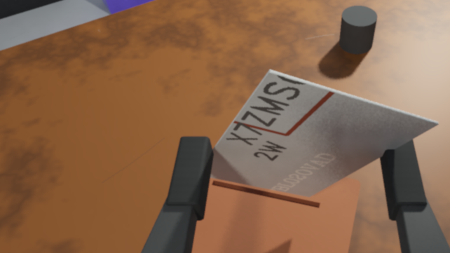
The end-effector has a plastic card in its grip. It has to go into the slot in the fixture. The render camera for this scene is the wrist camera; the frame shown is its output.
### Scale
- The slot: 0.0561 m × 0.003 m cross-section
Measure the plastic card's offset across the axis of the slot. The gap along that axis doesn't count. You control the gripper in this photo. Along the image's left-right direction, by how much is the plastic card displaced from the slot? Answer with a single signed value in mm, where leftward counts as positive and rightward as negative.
+4 mm

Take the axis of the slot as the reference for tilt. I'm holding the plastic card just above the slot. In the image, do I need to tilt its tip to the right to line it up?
Yes

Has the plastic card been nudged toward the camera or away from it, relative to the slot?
Toward it

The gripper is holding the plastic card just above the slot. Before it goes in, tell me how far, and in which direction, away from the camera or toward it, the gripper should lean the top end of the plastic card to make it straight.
20 degrees, away from the camera

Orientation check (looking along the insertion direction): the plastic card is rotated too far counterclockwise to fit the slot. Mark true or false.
True

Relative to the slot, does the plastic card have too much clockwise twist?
No.

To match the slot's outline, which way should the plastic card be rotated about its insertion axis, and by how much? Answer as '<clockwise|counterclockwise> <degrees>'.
clockwise 14
